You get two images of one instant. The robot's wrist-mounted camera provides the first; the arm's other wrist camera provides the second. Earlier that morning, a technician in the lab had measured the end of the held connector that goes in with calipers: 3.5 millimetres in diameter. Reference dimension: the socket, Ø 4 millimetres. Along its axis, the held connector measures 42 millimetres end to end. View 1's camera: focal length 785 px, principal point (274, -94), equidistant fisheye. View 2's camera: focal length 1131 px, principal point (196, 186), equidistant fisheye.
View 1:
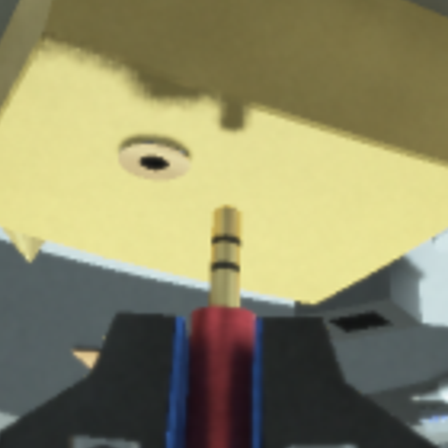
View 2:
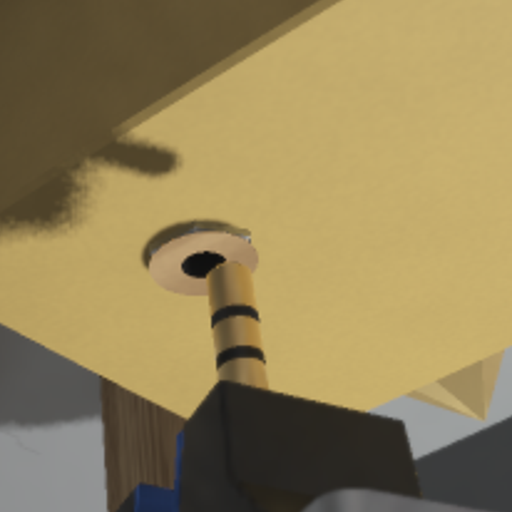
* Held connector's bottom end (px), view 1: (227, 209)
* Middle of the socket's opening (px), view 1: (153, 162)
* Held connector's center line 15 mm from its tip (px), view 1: (223, 324)
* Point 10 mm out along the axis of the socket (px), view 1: (147, 230)
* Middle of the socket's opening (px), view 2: (203, 264)
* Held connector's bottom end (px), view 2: (228, 271)
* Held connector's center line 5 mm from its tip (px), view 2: (235, 326)
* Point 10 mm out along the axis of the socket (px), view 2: (215, 363)
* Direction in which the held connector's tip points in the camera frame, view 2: [-0.09, -0.77, 0.63]
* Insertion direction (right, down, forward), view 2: [-0.09, -0.77, 0.63]
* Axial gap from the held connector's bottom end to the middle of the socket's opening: 8 mm
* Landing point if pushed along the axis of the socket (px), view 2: (217, 188)
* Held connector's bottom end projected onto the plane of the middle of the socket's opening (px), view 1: (229, 153)
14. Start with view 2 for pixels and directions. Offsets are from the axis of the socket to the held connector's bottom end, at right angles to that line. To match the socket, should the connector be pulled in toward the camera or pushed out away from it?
Pushed out
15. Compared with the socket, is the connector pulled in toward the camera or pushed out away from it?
Pulled in
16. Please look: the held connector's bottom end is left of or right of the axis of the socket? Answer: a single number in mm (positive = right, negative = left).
2
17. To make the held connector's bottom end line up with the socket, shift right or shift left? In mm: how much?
2 mm left
